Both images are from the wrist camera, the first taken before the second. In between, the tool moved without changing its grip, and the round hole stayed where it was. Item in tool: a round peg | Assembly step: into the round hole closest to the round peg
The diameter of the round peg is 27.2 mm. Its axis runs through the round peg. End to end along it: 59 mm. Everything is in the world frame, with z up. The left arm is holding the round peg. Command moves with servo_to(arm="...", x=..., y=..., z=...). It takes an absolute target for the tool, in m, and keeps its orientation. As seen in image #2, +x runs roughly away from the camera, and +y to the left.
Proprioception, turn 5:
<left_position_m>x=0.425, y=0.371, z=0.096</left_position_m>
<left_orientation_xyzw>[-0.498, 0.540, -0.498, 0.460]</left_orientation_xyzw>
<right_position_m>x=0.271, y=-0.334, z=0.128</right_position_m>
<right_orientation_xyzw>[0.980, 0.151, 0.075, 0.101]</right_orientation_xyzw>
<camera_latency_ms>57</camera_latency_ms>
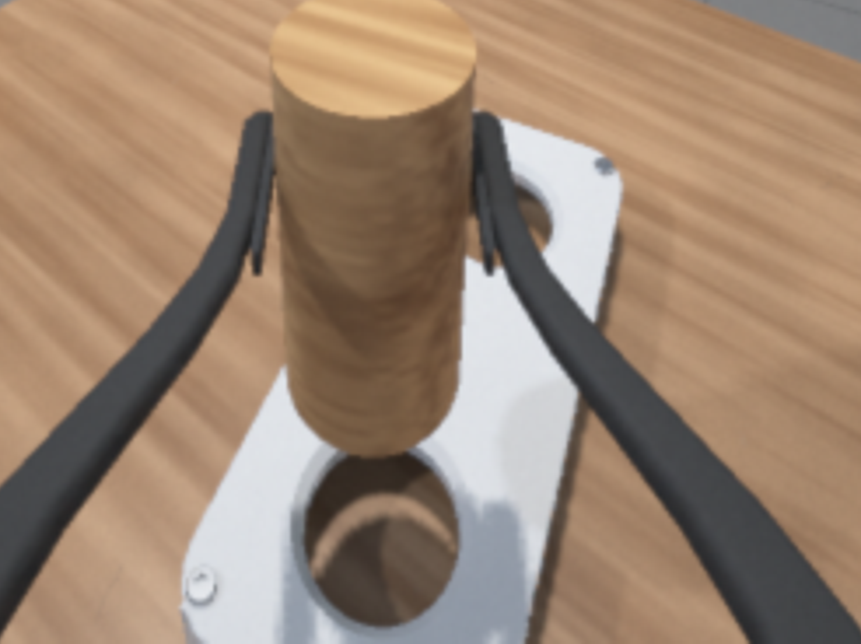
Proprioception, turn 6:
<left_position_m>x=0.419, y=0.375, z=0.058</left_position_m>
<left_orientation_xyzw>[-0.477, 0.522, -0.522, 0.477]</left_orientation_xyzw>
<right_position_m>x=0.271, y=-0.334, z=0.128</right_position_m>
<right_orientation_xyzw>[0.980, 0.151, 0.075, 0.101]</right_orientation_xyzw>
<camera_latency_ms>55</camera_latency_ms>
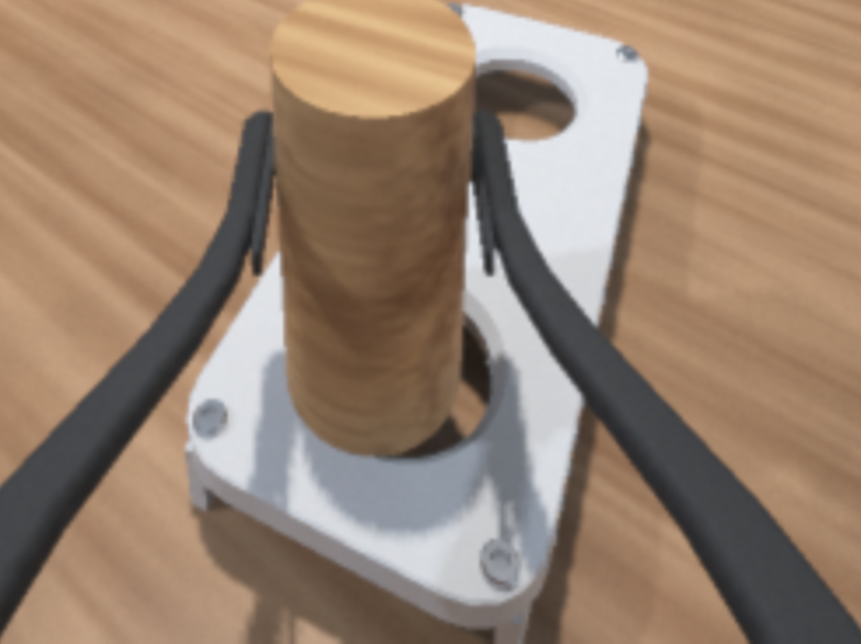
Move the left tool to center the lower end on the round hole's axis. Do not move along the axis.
servo_to(arm="left", x=0.420, y=0.370, z=0.058)

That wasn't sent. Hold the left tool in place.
servo_to(arm="left", x=0.419, y=0.375, z=0.058)
